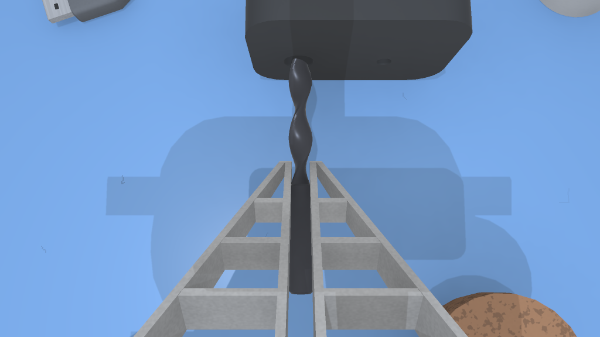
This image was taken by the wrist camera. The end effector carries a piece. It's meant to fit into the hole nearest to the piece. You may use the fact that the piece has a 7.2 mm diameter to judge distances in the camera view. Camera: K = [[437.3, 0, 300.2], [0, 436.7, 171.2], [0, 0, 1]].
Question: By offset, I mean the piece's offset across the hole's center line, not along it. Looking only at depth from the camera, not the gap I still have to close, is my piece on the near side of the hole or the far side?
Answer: It's on the near side.
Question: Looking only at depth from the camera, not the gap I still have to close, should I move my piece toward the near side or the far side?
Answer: Toward the far side.
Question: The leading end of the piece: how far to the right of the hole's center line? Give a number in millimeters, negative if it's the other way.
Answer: 0.5
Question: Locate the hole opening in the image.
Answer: (298, 61)
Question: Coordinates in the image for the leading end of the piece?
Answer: (300, 62)
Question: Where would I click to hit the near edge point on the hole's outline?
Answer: (298, 55)
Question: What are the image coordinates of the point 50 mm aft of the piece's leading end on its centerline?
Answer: (300, 224)
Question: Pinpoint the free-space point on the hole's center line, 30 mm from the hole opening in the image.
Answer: (298, 154)
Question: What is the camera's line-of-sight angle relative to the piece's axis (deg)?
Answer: 67 degrees
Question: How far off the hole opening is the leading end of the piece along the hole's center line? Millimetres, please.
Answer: 1.8 mm
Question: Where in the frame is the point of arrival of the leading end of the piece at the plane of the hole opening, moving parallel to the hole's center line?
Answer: (300, 57)
